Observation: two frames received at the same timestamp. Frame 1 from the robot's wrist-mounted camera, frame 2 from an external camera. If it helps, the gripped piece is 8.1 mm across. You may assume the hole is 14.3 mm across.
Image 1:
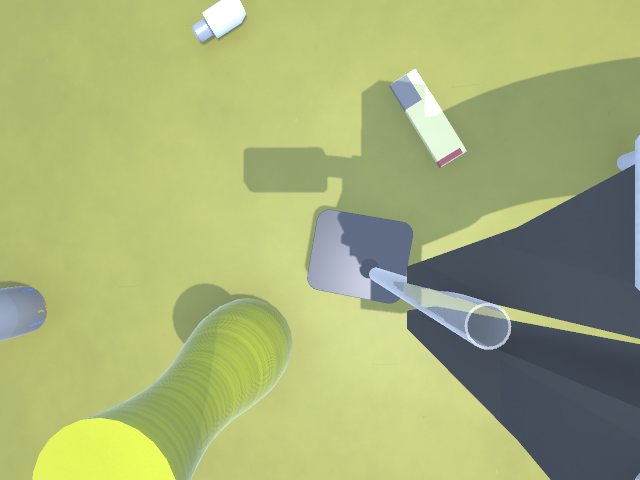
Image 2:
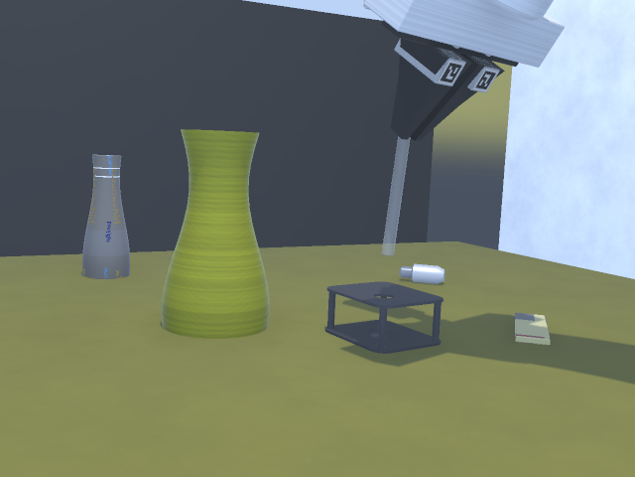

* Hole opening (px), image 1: (369, 268)
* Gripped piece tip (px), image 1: (375, 274)
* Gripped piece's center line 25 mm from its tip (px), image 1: (384, 278)
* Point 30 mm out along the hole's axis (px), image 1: (373, 274)
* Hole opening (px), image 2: (383, 295)
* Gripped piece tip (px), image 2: (387, 254)
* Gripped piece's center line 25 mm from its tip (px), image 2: (392, 218)
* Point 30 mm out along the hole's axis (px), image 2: (386, 252)
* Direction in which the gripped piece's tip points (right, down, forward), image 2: [-0.13, 0.98, 0.14]
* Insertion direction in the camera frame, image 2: [-0.04, 0.99, 0.13]
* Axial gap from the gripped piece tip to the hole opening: 29.1 mm
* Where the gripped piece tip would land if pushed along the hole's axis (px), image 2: (385, 296)
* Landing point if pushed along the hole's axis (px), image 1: (371, 268)

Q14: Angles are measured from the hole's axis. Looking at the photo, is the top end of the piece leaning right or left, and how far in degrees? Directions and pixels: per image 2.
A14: Right, 5°

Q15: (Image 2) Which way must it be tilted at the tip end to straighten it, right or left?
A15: right
